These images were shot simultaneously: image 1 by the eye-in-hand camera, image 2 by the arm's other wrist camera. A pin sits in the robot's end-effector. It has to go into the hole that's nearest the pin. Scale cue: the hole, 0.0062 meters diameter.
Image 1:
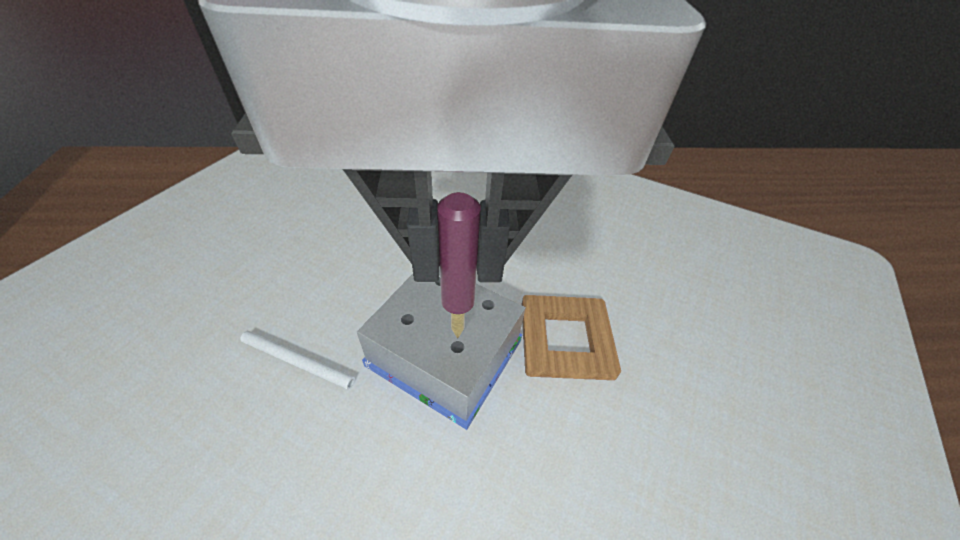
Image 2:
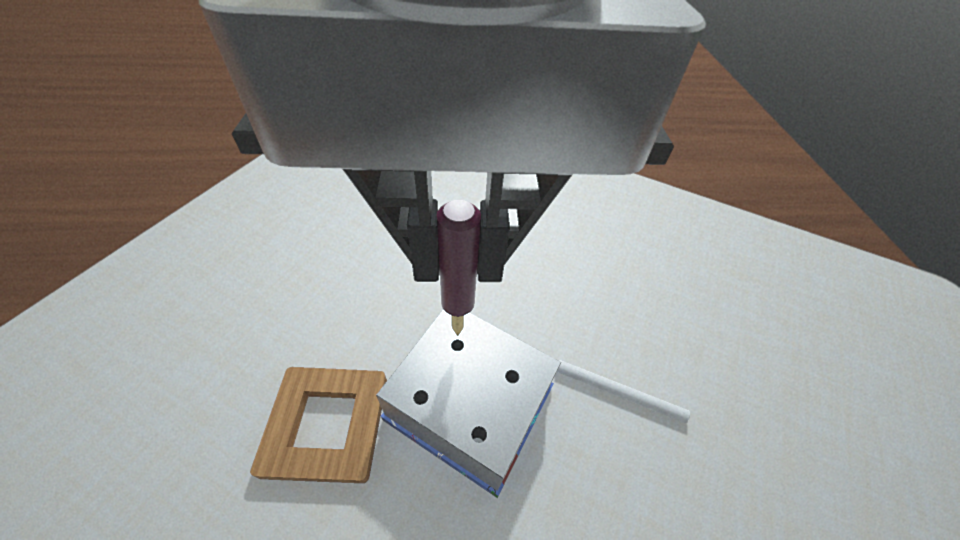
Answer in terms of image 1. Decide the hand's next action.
It's lined up and straight, so push it straight in.
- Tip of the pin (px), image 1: (457, 337)
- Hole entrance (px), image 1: (457, 347)
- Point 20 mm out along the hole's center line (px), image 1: (457, 321)
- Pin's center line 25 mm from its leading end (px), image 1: (458, 302)
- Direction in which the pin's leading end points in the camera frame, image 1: [-0.05, 0.67, 0.74]
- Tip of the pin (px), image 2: (457, 335)
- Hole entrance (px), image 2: (457, 345)
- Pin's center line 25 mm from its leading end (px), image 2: (458, 303)
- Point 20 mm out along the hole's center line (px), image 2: (457, 322)
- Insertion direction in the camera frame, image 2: [-0.05, 0.62, 0.79]
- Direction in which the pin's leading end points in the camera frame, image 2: [-0.05, 0.62, 0.79]
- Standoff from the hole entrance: 0.008 m
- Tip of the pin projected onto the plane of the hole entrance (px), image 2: (457, 344)
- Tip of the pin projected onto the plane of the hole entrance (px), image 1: (457, 347)
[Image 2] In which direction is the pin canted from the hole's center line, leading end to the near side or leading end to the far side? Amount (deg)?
0.0°
